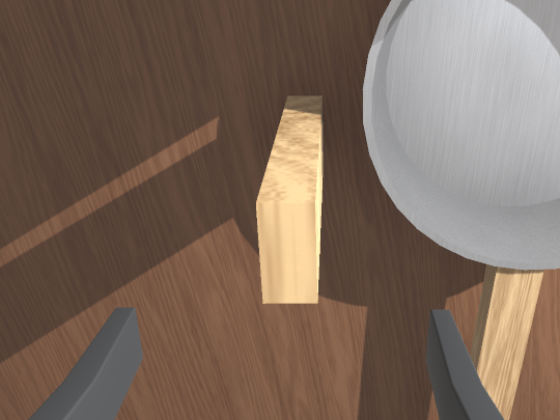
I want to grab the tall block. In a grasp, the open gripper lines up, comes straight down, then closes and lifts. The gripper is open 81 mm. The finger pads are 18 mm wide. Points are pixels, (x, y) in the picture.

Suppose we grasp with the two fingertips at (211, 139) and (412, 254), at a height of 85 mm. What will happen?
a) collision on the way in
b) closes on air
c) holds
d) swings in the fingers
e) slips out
c
